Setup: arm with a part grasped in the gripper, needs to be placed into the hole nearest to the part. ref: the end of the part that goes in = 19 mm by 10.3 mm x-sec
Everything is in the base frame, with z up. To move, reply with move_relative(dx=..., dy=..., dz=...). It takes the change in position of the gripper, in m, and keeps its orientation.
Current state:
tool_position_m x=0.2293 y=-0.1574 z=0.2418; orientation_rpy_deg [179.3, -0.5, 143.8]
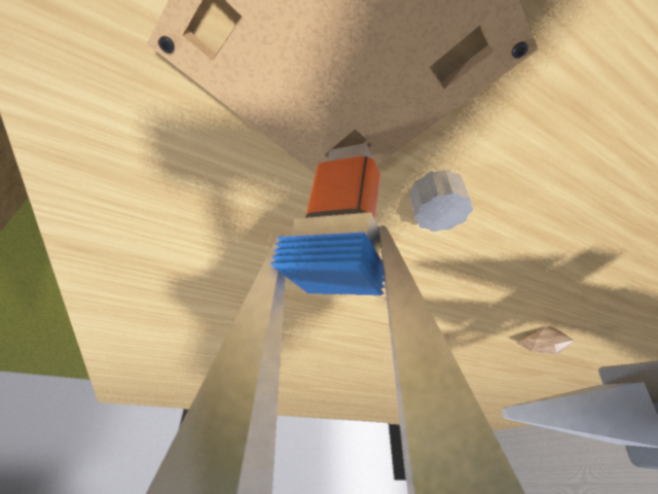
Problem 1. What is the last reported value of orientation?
[179.3, -0.5, 143.8]
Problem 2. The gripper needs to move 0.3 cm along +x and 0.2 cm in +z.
move_relative(dx=0.0030, dy=0.0000, dz=0.0020)
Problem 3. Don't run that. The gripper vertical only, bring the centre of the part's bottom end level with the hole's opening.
move_relative(dx=0.0000, dy=0.0000, dz=-0.0064)
